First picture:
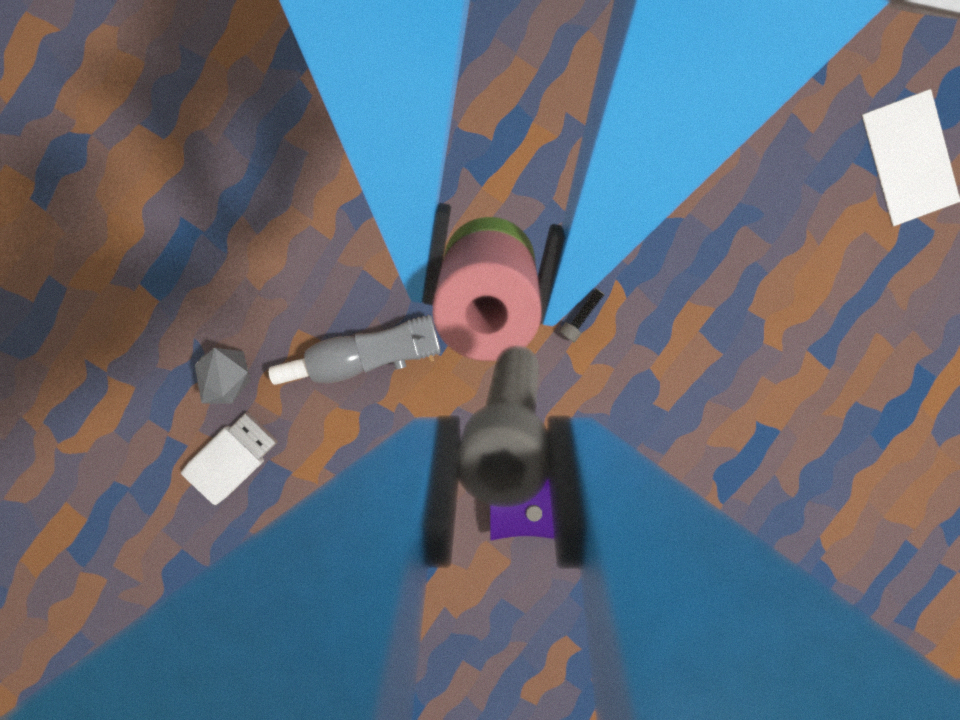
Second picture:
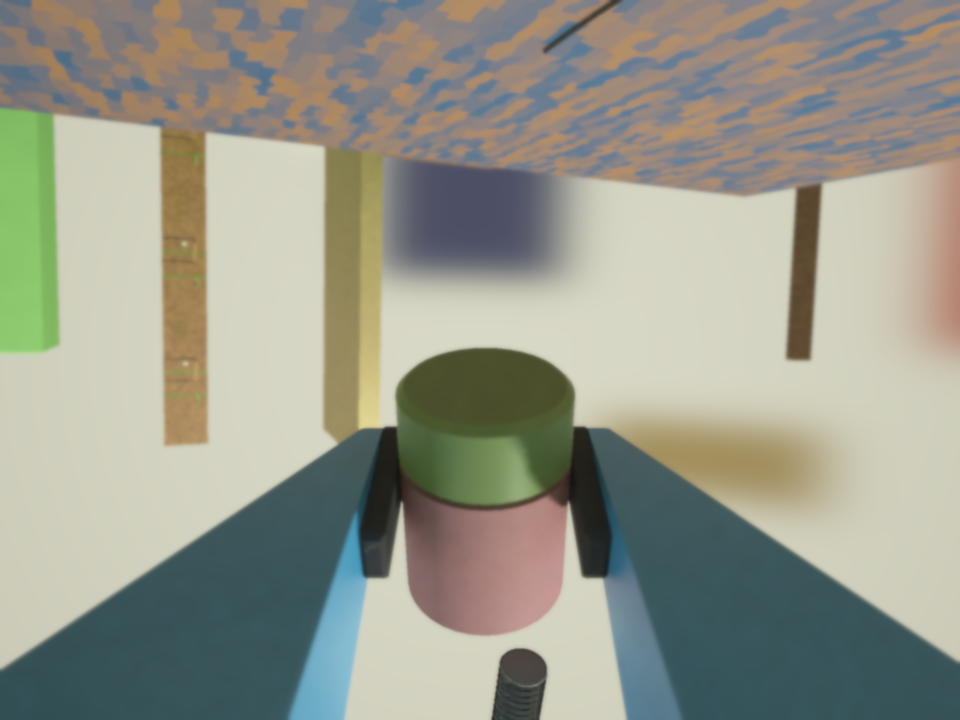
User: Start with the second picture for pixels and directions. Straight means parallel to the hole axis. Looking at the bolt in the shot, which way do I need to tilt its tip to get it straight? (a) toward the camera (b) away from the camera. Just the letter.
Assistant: a
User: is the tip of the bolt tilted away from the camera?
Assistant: yes
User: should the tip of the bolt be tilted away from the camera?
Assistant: no
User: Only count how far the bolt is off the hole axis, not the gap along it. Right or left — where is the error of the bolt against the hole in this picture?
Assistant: Right
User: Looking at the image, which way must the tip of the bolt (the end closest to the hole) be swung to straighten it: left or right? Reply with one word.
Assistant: left
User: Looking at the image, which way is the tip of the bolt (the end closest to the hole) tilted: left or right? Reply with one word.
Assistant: right
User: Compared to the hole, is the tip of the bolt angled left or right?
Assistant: Right.
